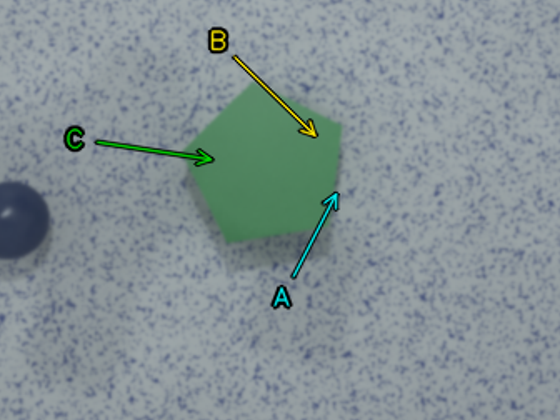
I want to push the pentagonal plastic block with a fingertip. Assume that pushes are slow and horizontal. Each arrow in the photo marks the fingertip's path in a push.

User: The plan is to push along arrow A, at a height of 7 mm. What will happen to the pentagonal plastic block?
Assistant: It slides, and turns counterclockwise by about 40° (seen from above).
